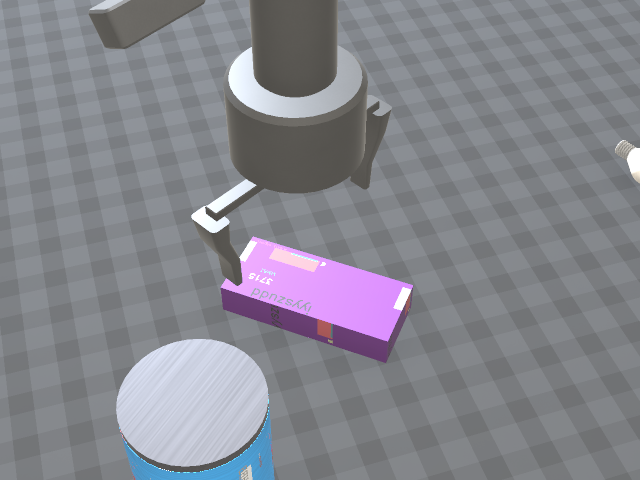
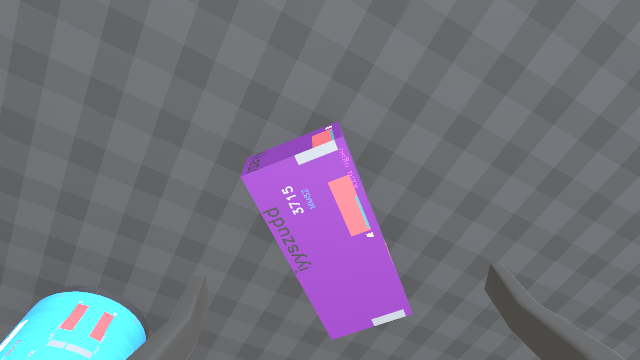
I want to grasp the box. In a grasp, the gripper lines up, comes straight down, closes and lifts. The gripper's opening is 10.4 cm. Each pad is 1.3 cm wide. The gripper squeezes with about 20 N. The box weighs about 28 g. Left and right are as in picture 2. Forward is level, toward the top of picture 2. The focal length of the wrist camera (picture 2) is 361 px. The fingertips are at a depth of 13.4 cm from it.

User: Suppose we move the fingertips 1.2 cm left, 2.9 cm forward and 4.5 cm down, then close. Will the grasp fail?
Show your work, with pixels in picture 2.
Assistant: Open fingertips: [194, 167] and [427, 160]
Their height above the table: 1.5 cm
Way in: clear.
The fingers overlap it by 0.6 cm from their tips.
Width at the pads: 5.0 cm
Once gripped, the pads press on it about 10° from head-on.
Weight: about 28 g
Center of mass: [334, 240], 4.8 cm horizontally from the middle of where it's gripped
The pads can hold that.
Answer: No.
